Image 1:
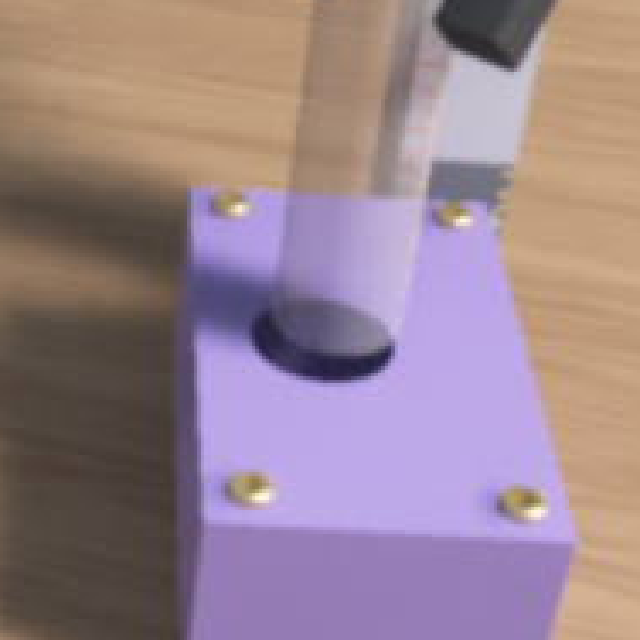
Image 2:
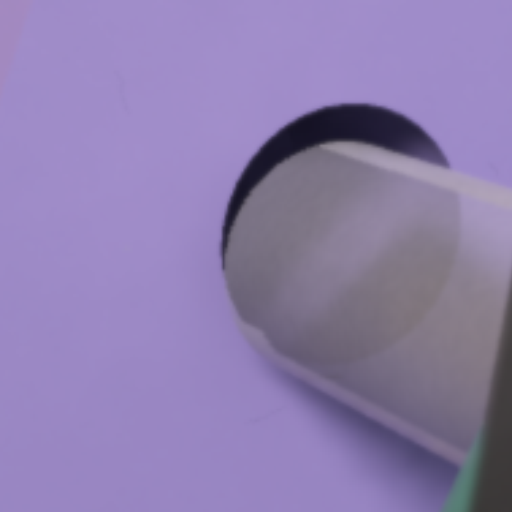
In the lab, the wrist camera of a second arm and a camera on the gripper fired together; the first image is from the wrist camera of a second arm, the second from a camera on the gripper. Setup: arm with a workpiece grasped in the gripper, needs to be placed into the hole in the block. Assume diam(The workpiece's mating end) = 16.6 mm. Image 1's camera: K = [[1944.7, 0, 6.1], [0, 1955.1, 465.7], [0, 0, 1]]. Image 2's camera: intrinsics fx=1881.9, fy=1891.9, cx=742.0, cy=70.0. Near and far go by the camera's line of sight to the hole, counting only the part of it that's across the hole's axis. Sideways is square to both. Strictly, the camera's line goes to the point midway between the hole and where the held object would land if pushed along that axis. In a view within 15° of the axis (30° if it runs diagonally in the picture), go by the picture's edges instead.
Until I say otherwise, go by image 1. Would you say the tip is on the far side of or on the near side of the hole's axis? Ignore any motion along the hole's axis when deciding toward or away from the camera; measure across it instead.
far side
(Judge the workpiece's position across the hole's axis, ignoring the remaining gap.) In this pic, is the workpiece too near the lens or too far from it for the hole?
Too far
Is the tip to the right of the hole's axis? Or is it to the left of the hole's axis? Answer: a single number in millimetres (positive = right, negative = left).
1
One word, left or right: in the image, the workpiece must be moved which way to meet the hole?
left
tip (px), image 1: (334, 324)
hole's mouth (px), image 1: (322, 340)
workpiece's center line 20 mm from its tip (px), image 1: (356, 190)
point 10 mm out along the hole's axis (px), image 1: (332, 275)
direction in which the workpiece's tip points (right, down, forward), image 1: [-0.03, 0.78, 0.62]
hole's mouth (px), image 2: (346, 234)
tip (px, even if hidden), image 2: (329, 256)
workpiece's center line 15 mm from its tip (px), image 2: (437, 302)
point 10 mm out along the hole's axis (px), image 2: (415, 261)
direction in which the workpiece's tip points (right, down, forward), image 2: [-0.63, -0.12, 0.77]
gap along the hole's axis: 1 mm
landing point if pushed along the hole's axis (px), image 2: (320, 252)
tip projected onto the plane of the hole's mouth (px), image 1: (333, 333)
